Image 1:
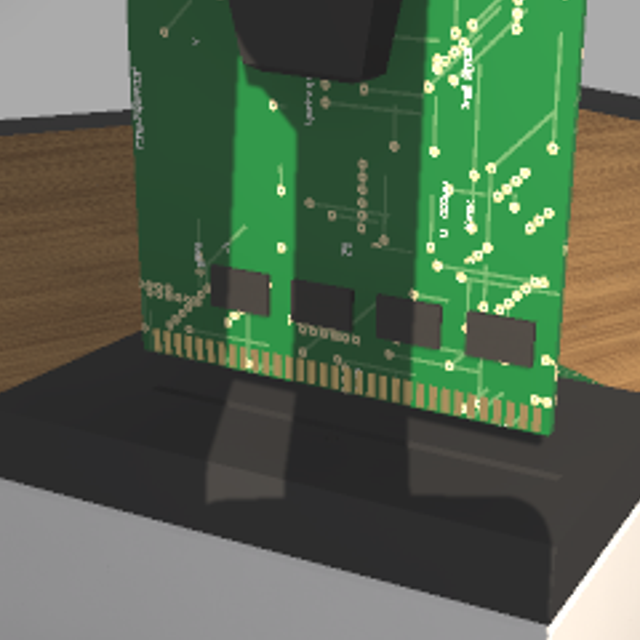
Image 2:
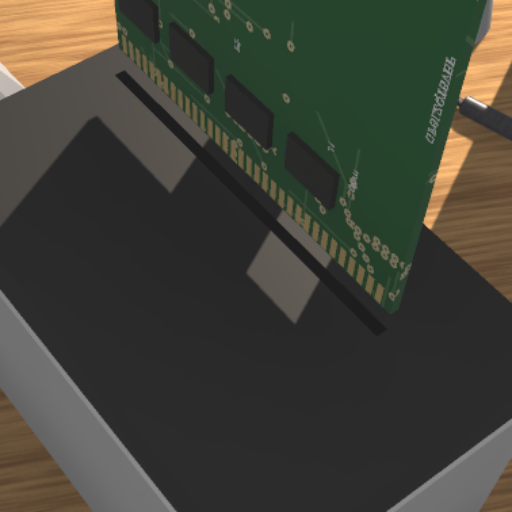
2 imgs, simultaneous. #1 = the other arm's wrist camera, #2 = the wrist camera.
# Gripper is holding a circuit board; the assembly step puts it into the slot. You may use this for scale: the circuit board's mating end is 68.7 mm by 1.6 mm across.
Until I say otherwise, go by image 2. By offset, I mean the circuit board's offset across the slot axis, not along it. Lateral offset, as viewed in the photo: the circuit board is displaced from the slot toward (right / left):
Right
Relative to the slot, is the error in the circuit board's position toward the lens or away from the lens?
Toward the lens
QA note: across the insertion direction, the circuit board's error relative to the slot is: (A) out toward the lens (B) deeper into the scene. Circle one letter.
A
